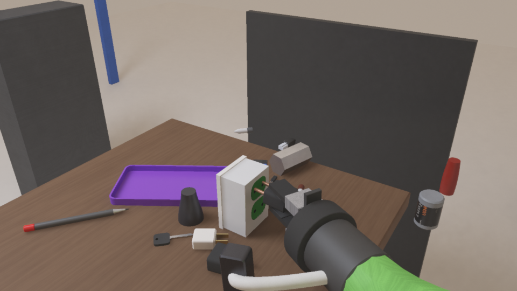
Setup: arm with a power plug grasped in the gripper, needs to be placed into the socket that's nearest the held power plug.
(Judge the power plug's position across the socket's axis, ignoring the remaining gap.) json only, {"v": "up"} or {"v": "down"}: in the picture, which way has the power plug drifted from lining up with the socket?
{"v": "up"}
